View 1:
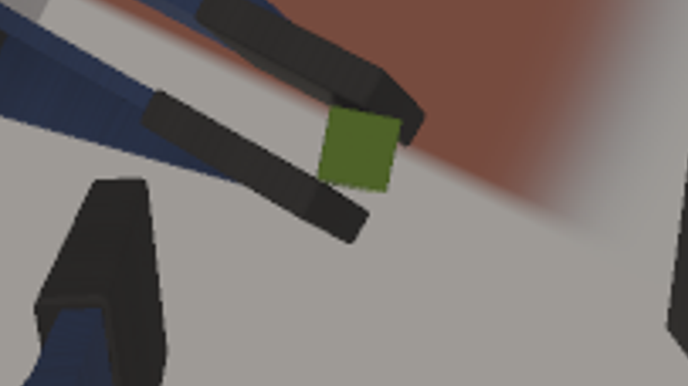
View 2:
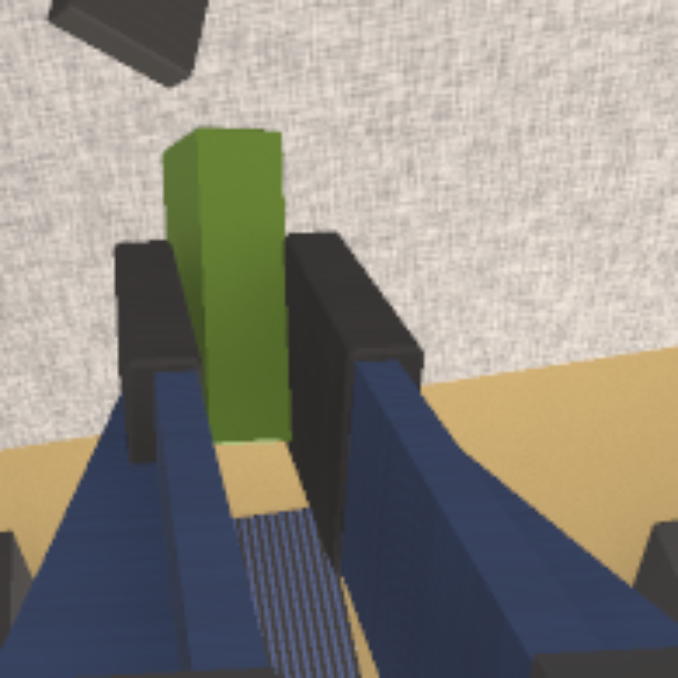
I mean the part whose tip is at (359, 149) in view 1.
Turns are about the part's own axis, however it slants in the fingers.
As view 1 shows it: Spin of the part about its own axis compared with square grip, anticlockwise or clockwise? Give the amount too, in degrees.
19° anticlockwise

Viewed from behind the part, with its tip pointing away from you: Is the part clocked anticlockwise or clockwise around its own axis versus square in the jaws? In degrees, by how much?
19° clockwise

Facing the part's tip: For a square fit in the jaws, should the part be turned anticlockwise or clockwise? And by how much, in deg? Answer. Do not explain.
19° clockwise

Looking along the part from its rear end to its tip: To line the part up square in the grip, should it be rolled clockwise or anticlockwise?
anticlockwise
